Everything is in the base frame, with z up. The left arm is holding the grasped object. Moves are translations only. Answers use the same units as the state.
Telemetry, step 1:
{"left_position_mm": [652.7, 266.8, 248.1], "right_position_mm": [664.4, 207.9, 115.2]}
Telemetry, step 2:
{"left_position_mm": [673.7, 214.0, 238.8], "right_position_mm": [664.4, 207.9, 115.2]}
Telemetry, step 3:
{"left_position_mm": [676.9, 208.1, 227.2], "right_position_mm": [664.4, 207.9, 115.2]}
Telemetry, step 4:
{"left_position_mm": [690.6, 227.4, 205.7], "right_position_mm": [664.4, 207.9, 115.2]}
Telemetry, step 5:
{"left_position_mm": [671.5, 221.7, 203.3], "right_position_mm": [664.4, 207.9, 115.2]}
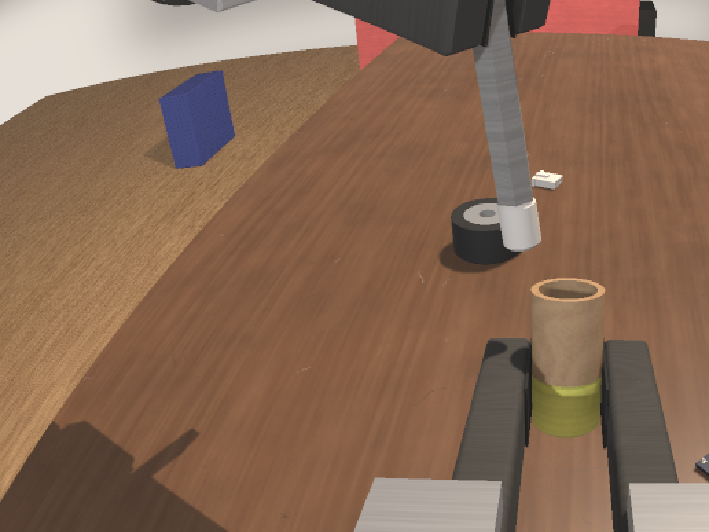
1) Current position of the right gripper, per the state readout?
[664.4, 207.9, 115.2]
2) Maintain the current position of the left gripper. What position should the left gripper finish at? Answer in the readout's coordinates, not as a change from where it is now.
[671.5, 221.7, 203.3]
